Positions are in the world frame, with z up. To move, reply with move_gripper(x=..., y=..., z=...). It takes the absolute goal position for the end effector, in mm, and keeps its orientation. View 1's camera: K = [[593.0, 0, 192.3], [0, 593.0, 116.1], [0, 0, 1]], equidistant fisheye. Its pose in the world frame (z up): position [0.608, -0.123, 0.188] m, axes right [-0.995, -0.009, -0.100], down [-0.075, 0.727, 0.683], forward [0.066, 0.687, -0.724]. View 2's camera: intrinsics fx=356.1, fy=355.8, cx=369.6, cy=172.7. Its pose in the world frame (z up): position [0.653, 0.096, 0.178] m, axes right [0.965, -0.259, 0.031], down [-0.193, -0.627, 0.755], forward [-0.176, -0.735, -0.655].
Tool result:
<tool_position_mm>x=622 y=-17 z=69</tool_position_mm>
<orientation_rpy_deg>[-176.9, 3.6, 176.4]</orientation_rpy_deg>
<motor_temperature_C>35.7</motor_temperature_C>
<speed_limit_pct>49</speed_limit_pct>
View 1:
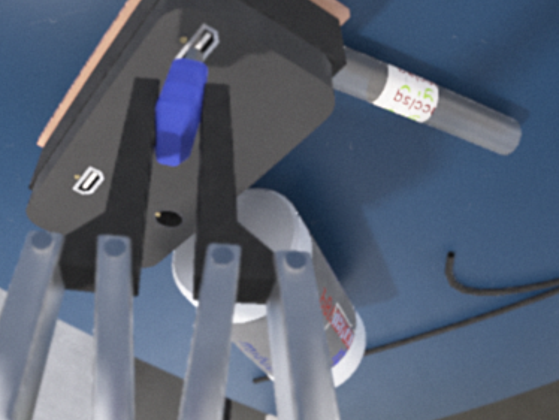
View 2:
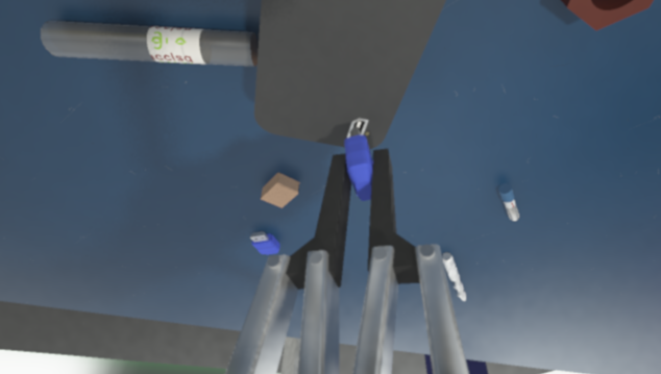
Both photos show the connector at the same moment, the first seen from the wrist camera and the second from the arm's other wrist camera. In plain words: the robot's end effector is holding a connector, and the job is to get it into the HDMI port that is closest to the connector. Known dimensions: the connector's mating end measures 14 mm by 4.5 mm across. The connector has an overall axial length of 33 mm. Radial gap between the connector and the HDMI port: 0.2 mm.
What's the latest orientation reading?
[-176.9, 3.6, 176.4]

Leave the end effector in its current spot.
move_gripper(x=622, y=-17, z=69)

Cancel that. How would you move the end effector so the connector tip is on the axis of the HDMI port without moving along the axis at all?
move_gripper(x=622, y=-19, z=69)
